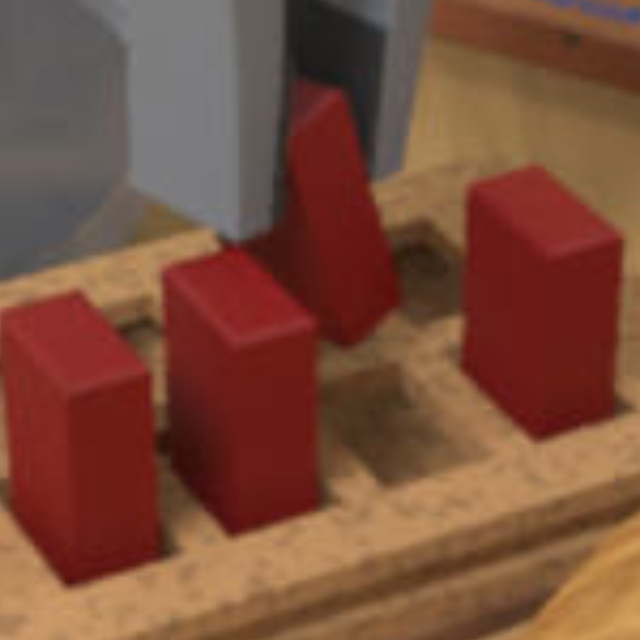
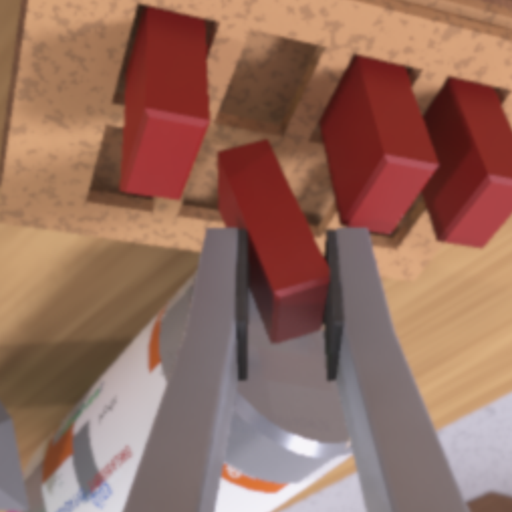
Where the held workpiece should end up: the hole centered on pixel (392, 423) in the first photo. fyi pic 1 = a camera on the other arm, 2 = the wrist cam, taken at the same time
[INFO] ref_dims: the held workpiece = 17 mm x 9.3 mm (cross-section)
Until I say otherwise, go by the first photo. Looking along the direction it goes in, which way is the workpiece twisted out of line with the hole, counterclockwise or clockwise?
It's twisted 19° counterclockwise out of line.
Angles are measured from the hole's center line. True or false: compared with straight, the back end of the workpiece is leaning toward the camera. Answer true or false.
true
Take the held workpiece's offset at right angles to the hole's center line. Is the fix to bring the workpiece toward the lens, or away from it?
Toward the lens, 14 mm.
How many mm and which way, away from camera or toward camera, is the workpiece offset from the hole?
14 mm away from the camera.
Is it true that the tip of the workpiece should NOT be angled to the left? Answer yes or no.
no
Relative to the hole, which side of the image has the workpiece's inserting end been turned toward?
Right
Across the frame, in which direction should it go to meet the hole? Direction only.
right
